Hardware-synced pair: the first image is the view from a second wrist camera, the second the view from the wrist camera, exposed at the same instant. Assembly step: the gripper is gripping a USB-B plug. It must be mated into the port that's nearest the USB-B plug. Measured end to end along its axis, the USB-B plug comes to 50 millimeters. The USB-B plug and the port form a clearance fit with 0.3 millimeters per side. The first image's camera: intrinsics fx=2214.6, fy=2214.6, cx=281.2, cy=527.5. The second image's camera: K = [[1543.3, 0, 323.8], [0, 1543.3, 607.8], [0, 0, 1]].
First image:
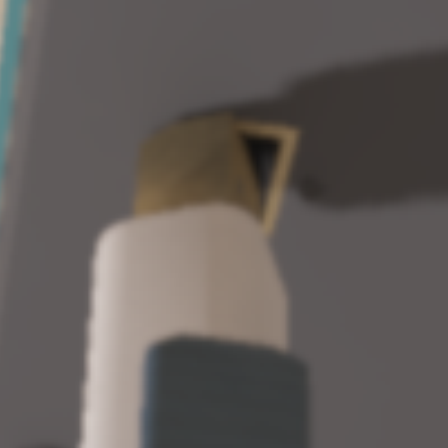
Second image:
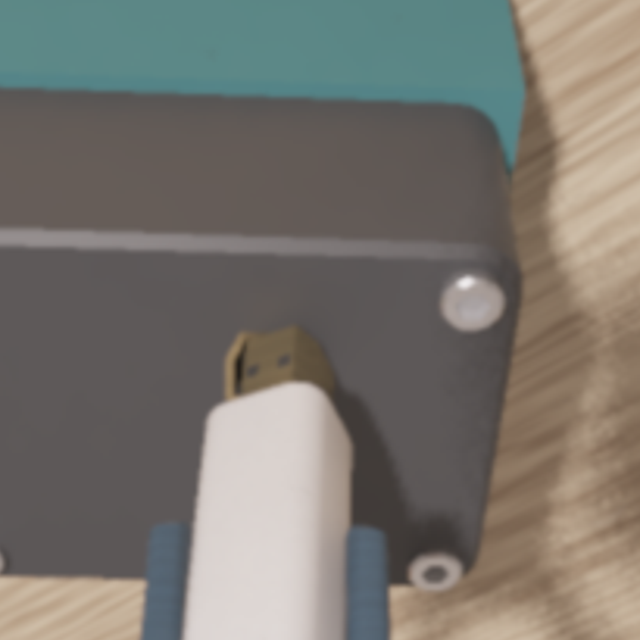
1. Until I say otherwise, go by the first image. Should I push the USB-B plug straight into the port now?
No. Swing the USB-B plug's rear end 2° toward the viewer, pivoting on its leading end. Roll it 26° clockwise, as seen from its rear end. Move the USB-B plug 0.2 cm to the right and 0.2 cm away from the viewer. Then slide it straight in.
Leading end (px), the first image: [197, 161]
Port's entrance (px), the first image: [221, 174]
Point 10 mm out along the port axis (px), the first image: [220, 262]
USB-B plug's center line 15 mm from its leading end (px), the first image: [193, 303]
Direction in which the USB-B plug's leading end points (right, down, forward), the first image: [0.00, -0.76, 0.65]
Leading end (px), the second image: [285, 357]
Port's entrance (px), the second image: [272, 368]
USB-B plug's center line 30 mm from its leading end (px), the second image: [270, 561]
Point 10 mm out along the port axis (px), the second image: [271, 430]
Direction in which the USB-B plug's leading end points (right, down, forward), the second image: [0.03, -0.74, 0.67]
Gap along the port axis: 0.1 cm
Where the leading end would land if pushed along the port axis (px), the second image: [285, 353]
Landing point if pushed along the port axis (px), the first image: [197, 155]

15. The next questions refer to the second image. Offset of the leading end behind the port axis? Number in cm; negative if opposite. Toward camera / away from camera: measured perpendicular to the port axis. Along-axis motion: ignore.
-0.2

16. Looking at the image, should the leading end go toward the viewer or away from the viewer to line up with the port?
Away
